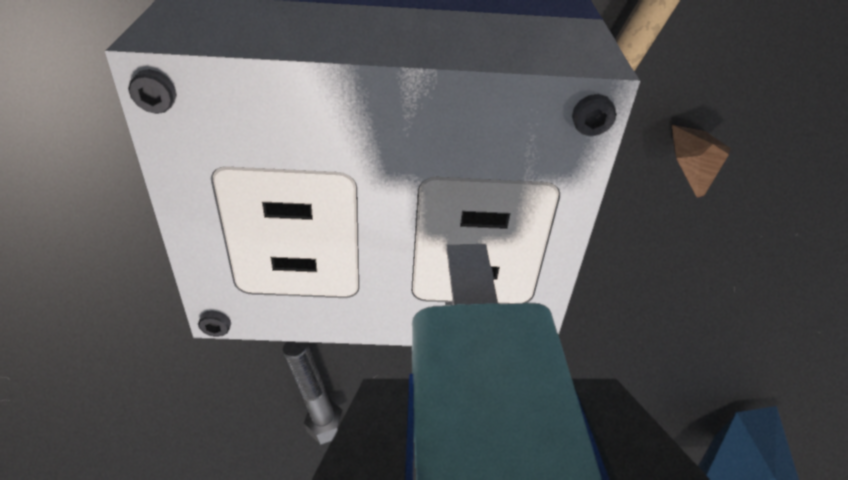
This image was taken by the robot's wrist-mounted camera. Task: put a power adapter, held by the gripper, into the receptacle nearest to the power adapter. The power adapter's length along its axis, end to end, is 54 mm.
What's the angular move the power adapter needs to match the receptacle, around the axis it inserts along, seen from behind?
3.4 degrees clockwise
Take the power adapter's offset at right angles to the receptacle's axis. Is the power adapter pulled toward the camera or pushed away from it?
pulled
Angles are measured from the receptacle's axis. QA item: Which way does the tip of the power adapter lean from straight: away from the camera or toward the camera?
The tip leans 1.7° away from the camera.
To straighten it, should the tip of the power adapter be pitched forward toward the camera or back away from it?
The tip should be pitched forward toward the camera.
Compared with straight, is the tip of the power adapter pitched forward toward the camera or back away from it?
The tip is pitched back away from the camera.
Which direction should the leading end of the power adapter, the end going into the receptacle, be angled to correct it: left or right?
right
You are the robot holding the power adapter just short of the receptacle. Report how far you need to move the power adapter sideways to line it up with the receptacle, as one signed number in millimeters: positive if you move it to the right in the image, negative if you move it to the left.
+3.2 mm
